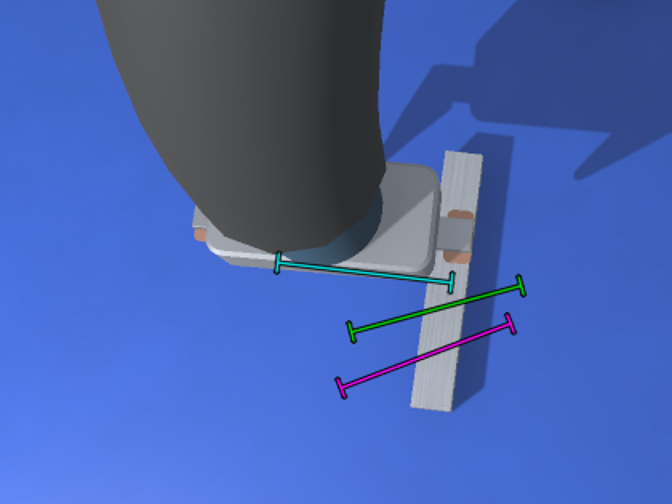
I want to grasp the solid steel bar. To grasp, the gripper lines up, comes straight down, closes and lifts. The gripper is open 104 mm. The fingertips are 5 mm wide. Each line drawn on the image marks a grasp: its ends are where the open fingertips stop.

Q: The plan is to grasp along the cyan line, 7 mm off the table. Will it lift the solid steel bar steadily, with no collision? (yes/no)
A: no
